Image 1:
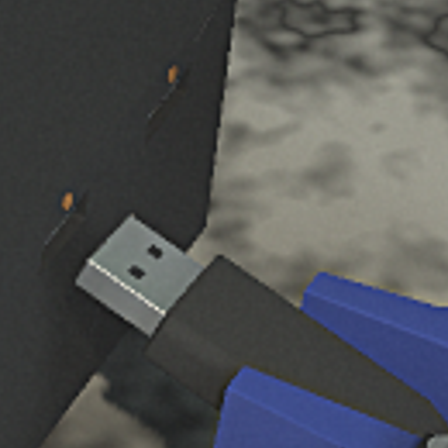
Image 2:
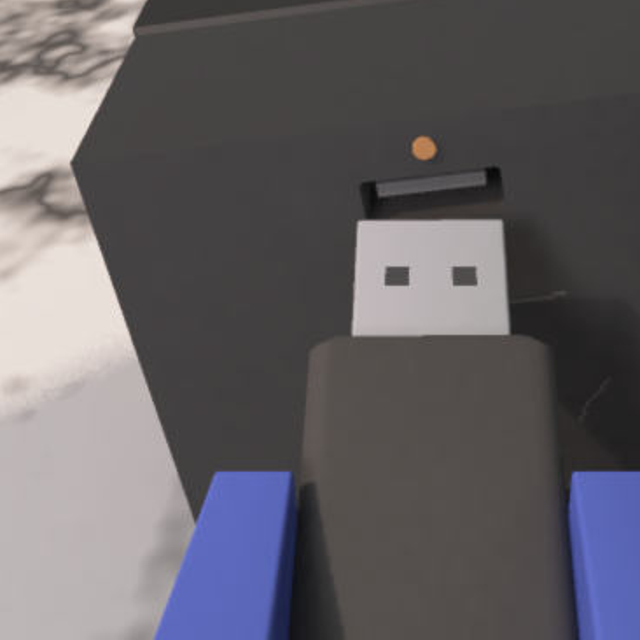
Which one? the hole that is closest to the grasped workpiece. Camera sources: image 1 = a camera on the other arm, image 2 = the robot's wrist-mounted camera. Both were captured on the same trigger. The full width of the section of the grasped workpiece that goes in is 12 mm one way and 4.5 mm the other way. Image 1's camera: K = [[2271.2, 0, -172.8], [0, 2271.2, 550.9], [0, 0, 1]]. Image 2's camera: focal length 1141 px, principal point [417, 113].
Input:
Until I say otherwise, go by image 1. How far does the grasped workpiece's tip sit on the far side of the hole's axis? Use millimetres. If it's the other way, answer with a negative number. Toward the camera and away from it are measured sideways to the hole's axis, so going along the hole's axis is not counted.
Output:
-0.1

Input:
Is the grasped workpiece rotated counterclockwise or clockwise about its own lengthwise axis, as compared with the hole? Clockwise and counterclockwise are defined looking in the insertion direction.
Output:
clockwise

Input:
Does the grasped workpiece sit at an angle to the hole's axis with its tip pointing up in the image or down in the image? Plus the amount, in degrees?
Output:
up, 14°

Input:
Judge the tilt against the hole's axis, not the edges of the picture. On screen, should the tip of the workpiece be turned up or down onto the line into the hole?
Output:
down

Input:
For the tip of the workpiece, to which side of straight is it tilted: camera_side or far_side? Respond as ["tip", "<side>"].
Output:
["tip", "camera_side"]

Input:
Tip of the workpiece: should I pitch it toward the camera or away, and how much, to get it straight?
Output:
Away, 11°
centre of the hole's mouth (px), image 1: [64, 232]
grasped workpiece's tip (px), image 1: [101, 248]
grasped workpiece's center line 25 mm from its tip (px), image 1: [264, 363]
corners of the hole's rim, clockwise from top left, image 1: [88, 189], [85, 218], [39, 275], [41, 246]
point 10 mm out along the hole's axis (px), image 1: [134, 259]
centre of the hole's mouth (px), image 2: [432, 197]
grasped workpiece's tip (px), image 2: [430, 234]
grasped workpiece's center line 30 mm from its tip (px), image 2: [433, 604]
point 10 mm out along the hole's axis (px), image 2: [433, 267]
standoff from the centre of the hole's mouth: 5.5 mm
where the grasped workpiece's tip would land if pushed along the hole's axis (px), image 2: [430, 198]
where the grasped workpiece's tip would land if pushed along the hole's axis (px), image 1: [63, 233]
